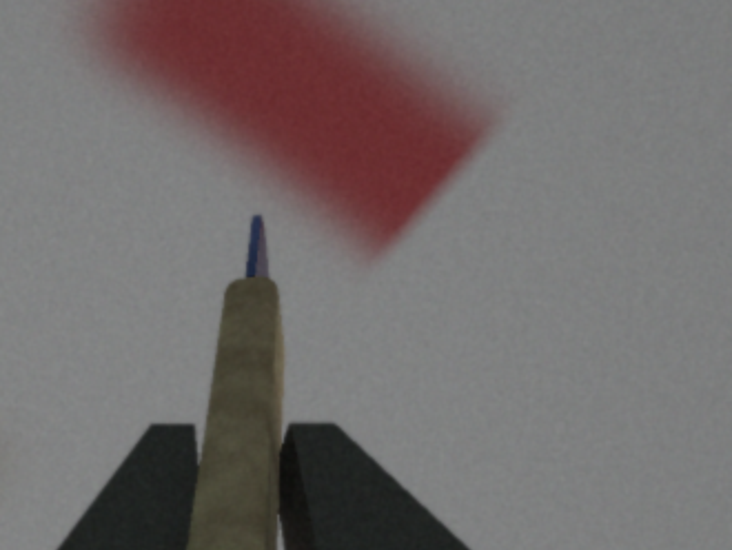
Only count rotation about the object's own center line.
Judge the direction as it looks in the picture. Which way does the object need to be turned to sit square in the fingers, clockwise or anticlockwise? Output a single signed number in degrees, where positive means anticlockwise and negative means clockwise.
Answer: -15

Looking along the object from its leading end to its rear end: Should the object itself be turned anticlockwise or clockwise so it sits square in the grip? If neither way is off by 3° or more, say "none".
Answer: Anticlockwise
